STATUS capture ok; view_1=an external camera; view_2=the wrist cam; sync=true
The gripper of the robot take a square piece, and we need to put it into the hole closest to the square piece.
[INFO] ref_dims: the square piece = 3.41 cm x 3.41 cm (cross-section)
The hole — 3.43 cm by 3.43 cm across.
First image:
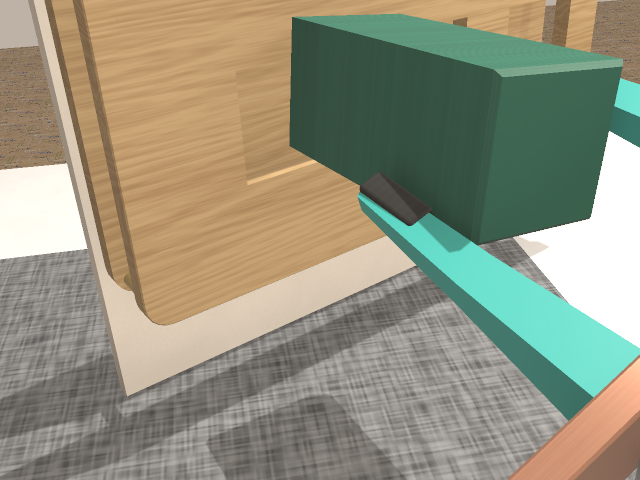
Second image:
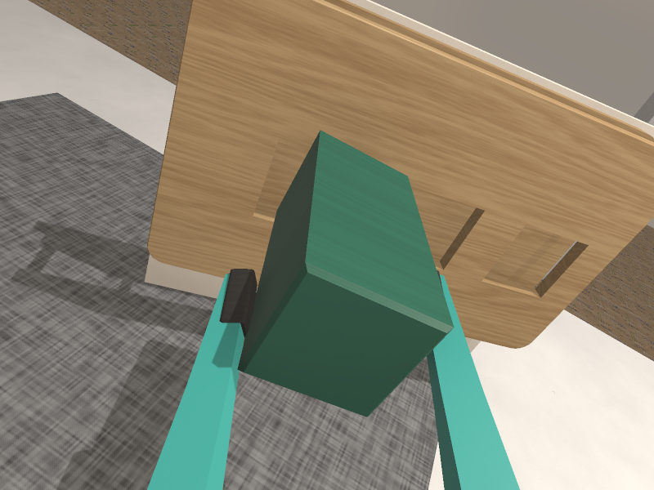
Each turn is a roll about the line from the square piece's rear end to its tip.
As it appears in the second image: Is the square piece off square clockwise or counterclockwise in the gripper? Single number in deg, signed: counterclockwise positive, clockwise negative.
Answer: -28
